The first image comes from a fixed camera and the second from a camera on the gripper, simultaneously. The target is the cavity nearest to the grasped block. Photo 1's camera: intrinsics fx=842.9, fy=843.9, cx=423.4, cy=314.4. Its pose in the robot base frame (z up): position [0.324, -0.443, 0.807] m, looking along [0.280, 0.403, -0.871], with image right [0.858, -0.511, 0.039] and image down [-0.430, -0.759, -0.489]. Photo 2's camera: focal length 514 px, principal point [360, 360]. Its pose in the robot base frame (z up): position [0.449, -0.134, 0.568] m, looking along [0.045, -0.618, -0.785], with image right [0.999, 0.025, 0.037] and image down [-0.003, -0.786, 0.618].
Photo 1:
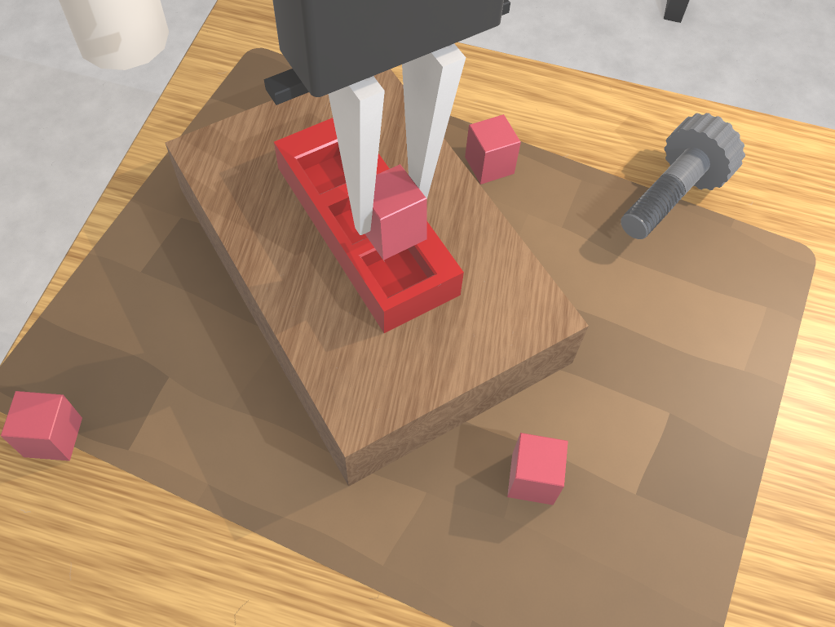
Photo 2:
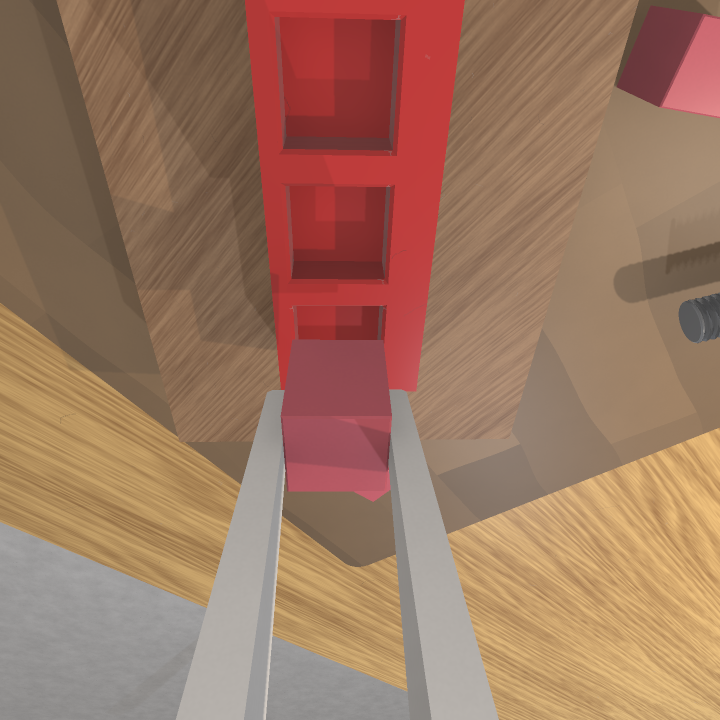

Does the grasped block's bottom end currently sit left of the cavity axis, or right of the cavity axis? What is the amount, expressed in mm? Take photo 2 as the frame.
0 mm
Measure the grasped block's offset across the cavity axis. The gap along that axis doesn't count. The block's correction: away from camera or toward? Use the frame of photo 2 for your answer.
Away from the camera.
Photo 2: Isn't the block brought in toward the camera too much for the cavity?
Yes
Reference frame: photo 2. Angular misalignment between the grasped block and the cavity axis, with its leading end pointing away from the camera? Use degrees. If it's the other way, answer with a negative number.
3
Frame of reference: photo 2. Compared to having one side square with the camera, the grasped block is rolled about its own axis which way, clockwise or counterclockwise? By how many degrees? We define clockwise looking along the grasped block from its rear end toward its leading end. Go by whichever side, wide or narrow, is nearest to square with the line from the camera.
Counterclockwise, 1°
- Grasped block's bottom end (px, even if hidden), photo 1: [392, 233]
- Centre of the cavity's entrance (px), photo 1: [397, 264]
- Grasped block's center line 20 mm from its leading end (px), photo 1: [391, 208]
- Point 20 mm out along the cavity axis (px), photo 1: [398, 243]
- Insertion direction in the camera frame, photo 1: [-0.04, 0.49, 0.87]
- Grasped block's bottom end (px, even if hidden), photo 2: [338, 375]
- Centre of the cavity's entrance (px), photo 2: [338, 344]
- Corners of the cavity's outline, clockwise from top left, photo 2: [292, 307], [383, 307], [378, 376], [297, 377]
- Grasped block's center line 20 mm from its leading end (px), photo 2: [337, 421]
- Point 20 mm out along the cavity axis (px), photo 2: [338, 383]
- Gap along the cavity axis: 23 mm
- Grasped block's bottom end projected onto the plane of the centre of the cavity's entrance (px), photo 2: [337, 331]
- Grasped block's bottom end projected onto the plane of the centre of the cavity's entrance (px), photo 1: [392, 257]
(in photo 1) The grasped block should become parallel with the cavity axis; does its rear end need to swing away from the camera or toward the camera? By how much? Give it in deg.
Toward, 2°
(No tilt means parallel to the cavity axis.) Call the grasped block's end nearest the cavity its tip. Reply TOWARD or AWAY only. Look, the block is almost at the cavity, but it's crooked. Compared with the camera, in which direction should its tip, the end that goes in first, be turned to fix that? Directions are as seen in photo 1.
AWAY
